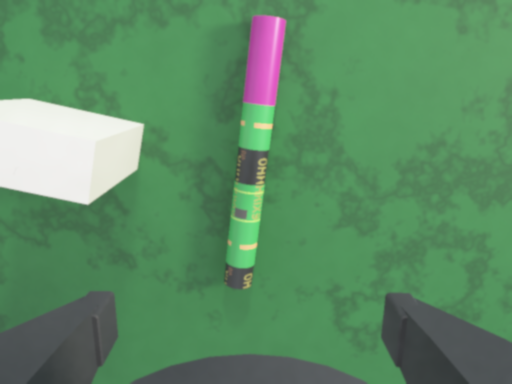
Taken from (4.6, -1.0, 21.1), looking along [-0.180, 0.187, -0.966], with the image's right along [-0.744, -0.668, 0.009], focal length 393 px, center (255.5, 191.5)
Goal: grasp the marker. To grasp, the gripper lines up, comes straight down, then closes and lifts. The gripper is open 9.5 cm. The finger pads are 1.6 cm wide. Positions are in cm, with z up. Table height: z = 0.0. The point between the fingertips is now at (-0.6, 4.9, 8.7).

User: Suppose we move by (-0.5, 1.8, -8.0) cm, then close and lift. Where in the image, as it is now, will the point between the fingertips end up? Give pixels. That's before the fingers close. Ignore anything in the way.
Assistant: (237, 262)

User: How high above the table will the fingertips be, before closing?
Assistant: 0.7 cm

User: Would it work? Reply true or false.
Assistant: true

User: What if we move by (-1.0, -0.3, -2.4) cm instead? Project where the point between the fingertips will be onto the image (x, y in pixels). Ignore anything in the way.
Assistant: (271, 292)

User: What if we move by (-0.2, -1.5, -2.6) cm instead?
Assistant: (277, 258)

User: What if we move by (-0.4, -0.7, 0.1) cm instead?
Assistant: (271, 309)

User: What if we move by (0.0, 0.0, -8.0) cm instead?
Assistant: (250, 234)

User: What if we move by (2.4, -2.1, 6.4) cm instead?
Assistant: (226, 359)

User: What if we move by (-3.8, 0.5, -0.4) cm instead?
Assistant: (315, 376)
